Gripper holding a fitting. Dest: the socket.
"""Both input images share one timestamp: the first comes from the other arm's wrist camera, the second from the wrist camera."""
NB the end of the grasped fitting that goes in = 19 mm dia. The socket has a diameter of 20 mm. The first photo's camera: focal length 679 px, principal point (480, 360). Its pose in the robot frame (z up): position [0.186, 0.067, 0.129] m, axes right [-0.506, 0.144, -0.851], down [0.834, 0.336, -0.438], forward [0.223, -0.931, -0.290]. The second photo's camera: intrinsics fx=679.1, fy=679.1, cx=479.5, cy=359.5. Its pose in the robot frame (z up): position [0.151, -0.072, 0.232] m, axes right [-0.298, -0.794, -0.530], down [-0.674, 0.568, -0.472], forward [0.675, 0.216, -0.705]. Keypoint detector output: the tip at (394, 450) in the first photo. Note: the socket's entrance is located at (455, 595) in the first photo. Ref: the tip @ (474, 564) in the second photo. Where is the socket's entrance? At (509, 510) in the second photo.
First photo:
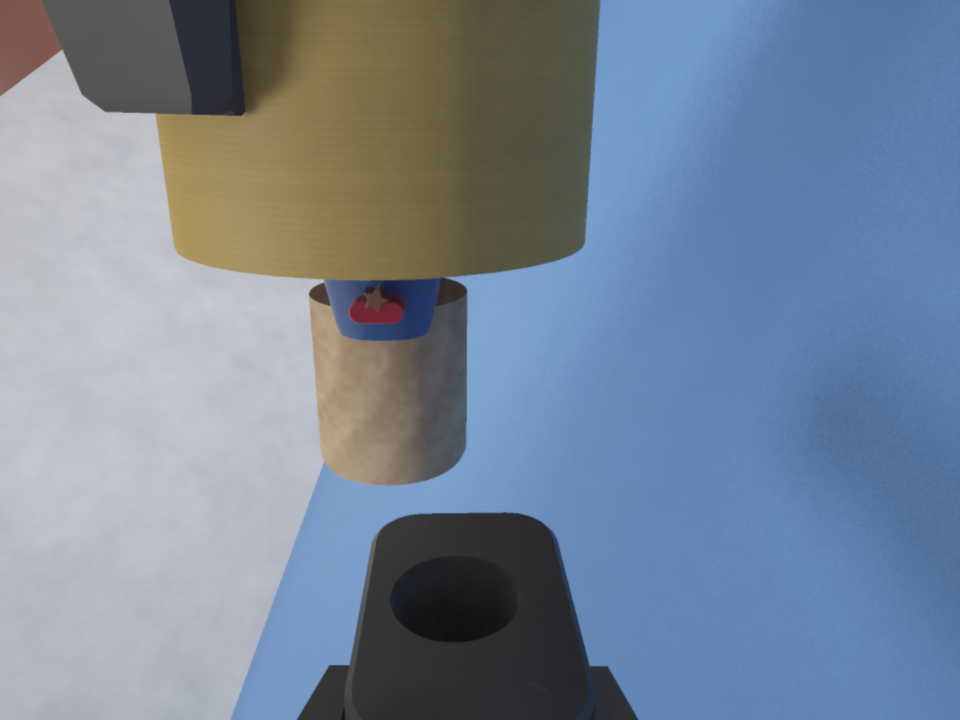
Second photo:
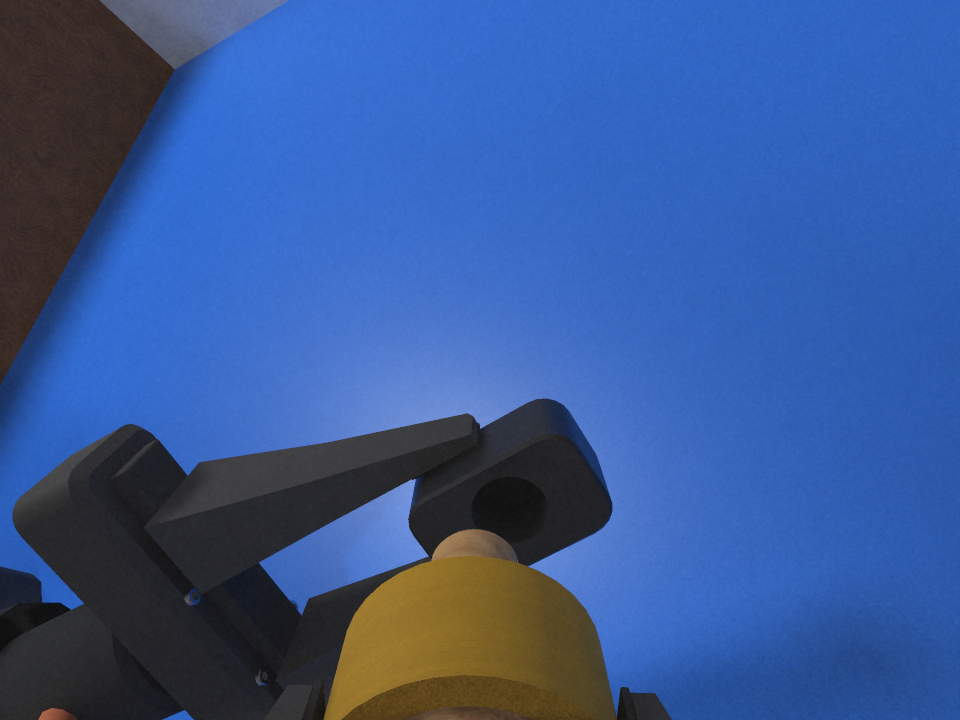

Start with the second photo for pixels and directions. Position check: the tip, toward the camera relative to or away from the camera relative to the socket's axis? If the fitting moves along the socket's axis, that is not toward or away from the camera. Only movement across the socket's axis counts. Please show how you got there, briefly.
The second photo: tip at (474, 564), socket at (509, 510)
The first photo: tip at (394, 450), socket at (455, 595)
Let g be the gap along the axis, d the offset away from the second photo's camera, and s the offset to the right in the second photo
s ≈ -8.5 mm
In the second photo it looks 11.0 mm out along the axis: 0.54 g + 0.84 d + 0.04 s = 11.0
In the first photo it looks 18.2 mm out along the axis: 0.78 g - 0.31 d + 0.54 s = 18.2
Solving: g = 27.5 mm, d = -4.2 mm
=> Toward
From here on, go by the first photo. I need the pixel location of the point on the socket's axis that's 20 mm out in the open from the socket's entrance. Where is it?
(455, 480)
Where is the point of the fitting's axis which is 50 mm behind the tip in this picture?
(380, 33)
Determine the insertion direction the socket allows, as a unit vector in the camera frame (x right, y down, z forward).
[-0.01, 0.94, 0.34]
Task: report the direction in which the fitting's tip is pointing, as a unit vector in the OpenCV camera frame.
[-0.01, 0.94, 0.34]
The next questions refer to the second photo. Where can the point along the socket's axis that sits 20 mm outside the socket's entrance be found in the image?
(512, 558)
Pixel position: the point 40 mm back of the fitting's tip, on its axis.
(471, 719)
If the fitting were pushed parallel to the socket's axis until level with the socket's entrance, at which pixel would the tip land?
(476, 496)
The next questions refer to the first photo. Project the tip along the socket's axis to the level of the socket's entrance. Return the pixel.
(400, 619)
